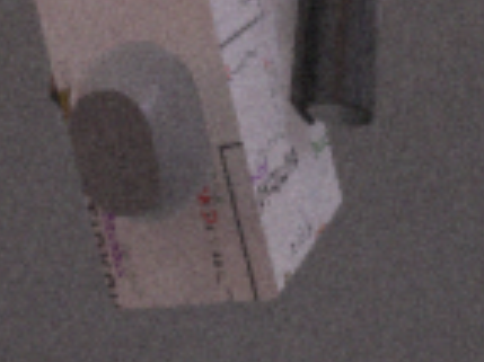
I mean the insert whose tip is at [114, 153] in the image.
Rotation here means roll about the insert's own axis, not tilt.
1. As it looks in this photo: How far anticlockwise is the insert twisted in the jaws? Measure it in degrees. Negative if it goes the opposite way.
11.1

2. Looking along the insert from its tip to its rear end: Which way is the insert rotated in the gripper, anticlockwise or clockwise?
Anticlockwise
